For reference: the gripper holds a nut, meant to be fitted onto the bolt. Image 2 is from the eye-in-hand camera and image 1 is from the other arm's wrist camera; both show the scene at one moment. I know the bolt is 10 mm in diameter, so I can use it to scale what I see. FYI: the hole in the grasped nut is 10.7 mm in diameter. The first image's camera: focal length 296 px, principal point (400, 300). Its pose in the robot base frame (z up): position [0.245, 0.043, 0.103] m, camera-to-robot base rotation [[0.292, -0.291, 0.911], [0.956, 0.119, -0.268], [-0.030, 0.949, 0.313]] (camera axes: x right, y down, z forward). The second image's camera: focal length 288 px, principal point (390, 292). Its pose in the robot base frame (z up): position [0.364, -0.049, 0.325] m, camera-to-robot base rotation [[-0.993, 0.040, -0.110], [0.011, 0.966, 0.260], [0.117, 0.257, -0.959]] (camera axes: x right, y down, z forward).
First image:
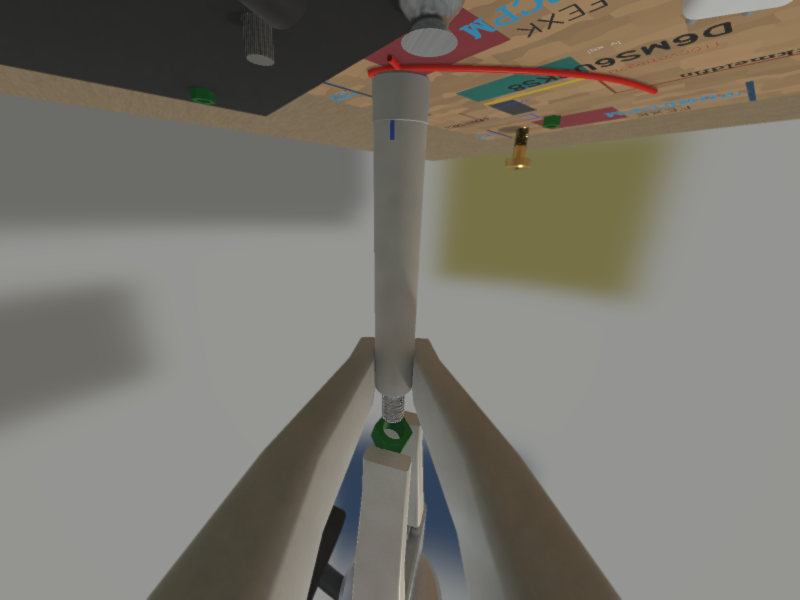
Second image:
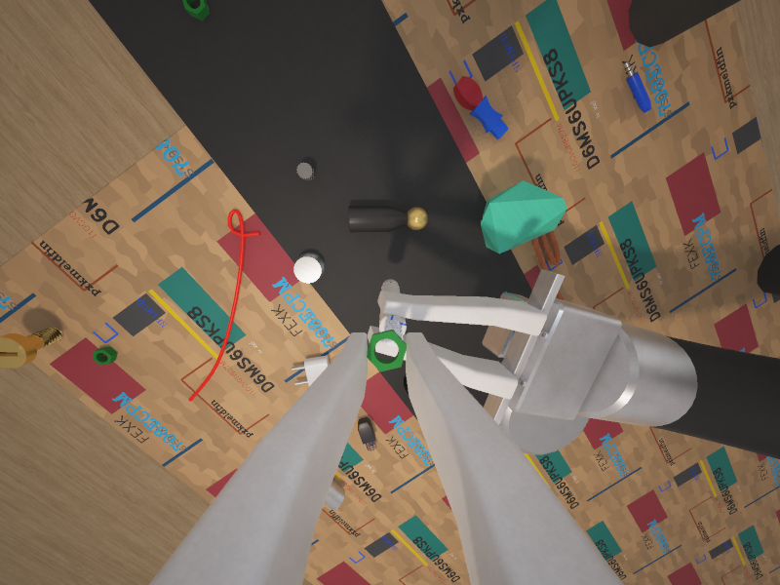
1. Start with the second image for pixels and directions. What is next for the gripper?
Swing the nut's back end 16 degrees to the far side, pivoting on its leading end. Shift the nut 3.2 mm right. Then slide it straight on.
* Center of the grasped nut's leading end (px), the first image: (394, 428)
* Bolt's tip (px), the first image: (393, 414)
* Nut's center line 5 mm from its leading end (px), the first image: (391, 434)
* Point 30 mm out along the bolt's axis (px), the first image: (391, 461)
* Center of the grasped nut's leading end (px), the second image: (387, 348)
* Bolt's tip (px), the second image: (393, 339)
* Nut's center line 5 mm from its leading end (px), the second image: (386, 350)
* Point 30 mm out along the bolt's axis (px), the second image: (395, 368)
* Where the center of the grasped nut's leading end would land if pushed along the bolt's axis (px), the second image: (386, 338)
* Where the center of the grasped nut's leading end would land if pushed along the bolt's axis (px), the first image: (394, 409)
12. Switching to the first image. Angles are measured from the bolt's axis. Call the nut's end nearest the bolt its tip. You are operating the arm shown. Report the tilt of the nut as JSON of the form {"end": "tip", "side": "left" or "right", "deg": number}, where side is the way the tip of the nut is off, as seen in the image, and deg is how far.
{"end": "tip", "side": "right", "deg": 15}
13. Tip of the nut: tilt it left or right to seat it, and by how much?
Left by 15°
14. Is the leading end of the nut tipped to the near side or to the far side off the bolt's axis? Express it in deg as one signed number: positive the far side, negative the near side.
-6
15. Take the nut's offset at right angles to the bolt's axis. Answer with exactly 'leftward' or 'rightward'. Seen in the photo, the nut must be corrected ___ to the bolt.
leftward
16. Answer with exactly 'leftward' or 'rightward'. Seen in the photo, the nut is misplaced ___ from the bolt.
rightward
